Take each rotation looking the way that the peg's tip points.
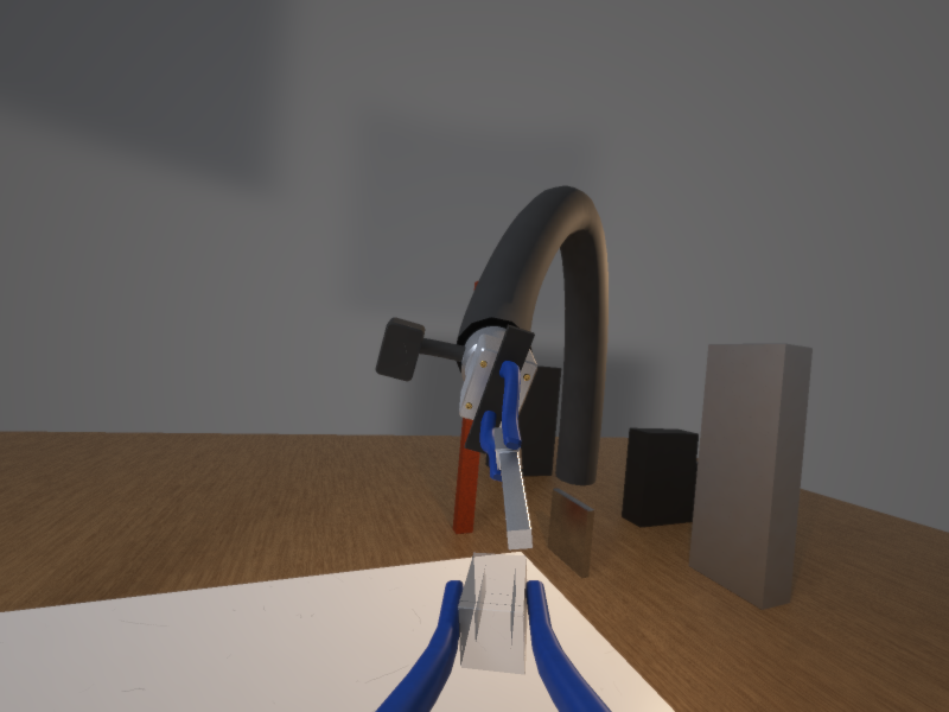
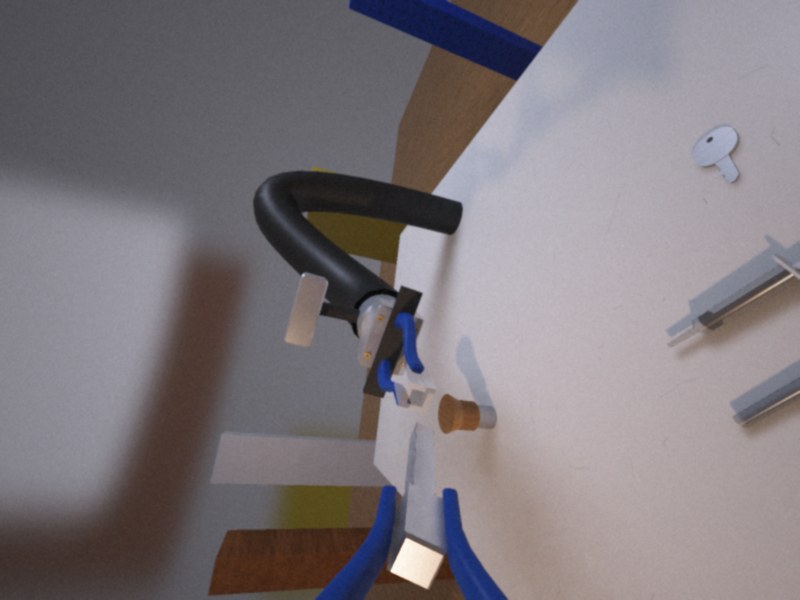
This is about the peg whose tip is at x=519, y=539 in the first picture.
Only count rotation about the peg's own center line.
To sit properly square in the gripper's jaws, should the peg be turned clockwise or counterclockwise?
Counterclockwise
